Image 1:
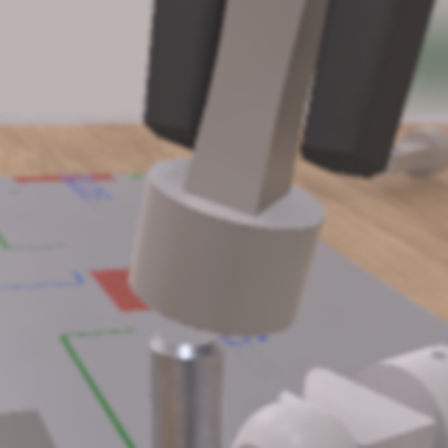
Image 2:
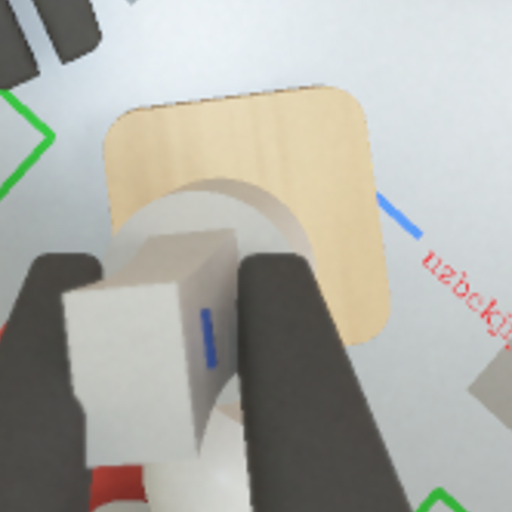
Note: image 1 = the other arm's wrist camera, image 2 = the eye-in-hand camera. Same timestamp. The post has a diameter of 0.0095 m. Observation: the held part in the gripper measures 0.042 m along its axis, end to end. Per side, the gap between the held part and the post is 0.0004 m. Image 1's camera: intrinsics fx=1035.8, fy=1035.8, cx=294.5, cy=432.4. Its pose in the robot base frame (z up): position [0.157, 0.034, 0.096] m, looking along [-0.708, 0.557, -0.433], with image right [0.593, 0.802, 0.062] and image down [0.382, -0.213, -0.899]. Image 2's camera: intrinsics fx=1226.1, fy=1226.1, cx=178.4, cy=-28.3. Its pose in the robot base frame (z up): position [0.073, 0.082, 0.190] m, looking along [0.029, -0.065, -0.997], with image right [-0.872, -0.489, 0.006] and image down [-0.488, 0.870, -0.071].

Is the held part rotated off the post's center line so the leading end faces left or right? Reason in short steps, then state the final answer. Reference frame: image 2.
Leading end at (221, 273)
30 mm back along its center line: (163, 337)
If it were straight, that would be at (236, 336)
The difference has a component of 72.2 px left
At about 11.99 px/mm, that's 72.2 / 11.99 = 6.0 mm
Its tail end leans asin(6.0 / 30) = 12° that way, so its leading end points right
Answer: right
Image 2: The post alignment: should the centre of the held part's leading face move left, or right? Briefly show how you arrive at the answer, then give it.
Leading end at (221, 273), post at (253, 269)
Gap along the axis ≈ 5.8 mm
Pushed straight on, it lands at (219, 264)
Its miss has a component of 34.0 px left
Scale that way ≈ 8.9 px/mm
Offset = 34.0 / 8.9 = 3.8 mm
Answer: right
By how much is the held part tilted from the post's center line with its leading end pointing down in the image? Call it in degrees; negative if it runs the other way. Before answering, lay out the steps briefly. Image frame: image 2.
Leading end at (221, 273)
30 mm back along its center line: (163, 337)
If it were straight, that would be at (236, 336)
The difference has a component of 1.8 px down in the image
At about 12.21 px/mm, that's 1.8 / 12.21 = 0.1 mm
Its tail end leans asin(0.1 / 30) = 0° that way
Answer: 0
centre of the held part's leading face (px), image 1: (214, 297)
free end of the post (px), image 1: (187, 335)
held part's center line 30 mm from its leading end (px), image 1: (272, 42)
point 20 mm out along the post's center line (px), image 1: (190, 173)
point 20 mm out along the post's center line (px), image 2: (267, 304)
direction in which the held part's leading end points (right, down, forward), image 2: [0.19, 0.06, 0.98]
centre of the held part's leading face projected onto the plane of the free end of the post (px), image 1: (212, 342)
